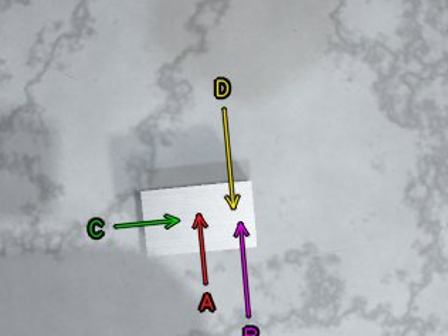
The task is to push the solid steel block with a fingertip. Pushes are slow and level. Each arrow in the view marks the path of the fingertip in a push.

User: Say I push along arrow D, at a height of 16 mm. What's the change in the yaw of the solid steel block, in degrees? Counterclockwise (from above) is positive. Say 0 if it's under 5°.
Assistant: -30
